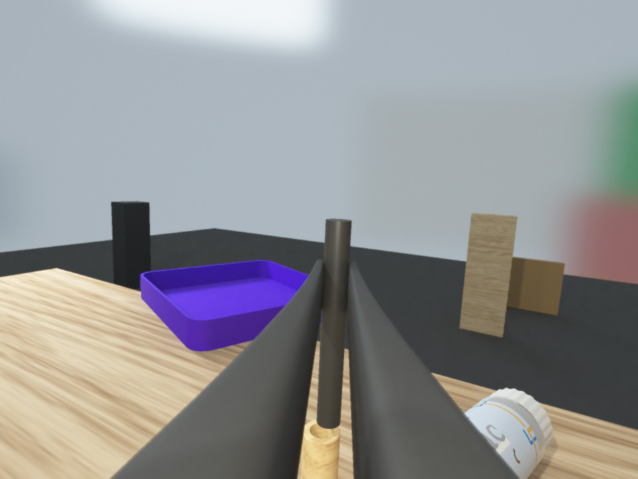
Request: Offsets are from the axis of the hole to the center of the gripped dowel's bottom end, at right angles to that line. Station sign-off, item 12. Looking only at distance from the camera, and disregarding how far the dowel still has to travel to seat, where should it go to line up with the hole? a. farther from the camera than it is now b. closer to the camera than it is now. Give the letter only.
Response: a
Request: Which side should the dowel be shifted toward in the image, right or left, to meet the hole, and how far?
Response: Left, 2.2 mm
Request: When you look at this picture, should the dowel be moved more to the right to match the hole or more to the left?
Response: left
